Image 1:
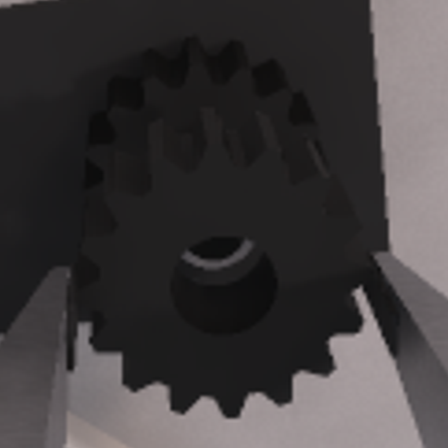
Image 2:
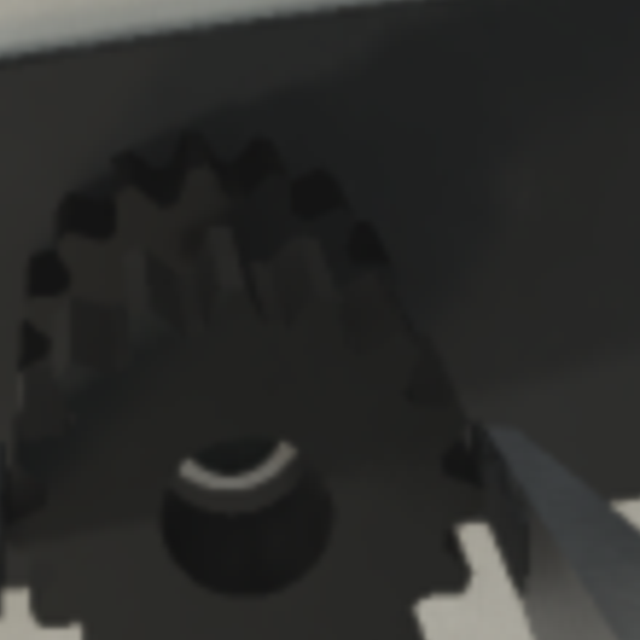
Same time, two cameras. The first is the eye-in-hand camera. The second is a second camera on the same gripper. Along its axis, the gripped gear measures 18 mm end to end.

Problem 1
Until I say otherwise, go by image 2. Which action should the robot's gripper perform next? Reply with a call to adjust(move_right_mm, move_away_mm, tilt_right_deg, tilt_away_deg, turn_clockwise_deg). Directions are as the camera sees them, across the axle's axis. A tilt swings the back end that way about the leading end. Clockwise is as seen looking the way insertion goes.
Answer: adjust(0.0, 0.0, 0, -2, 0)
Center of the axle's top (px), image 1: x=213, y=230
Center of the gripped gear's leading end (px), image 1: x=215, y=240
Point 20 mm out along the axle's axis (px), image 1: x=222, y=284
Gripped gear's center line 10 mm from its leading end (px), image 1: x=219, y=264
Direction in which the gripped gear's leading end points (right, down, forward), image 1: [0.00, -0.39, 0.92]
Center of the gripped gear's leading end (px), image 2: x=233, y=439
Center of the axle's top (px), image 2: x=230, y=426
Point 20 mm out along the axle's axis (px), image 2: x=246, y=502
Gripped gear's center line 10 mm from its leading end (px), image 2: x=240, y=481
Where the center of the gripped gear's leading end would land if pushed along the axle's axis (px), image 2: x=230, y=426
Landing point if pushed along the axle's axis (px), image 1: x=213, y=230
